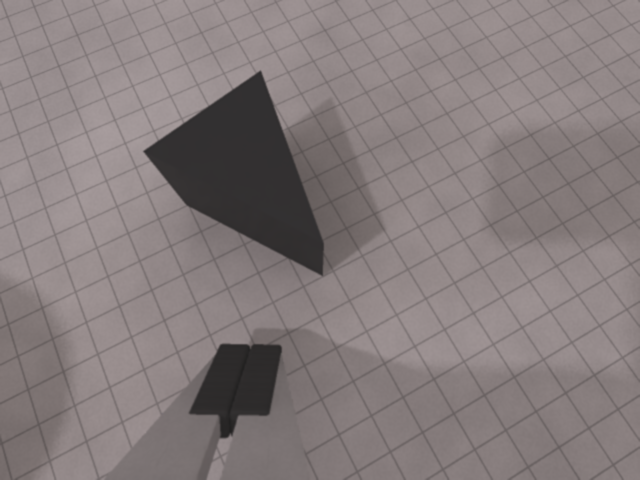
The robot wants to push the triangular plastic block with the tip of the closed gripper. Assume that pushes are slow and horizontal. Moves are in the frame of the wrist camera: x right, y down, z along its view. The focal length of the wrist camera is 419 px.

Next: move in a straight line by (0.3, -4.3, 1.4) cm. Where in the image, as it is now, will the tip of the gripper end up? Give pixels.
(266, 213)

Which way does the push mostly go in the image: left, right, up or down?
up

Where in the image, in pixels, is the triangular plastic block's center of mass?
(252, 181)

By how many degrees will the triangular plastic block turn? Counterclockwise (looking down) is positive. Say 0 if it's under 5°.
24

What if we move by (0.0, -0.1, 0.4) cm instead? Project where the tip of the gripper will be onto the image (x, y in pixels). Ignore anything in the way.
(253, 347)

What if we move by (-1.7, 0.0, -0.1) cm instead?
(191, 355)
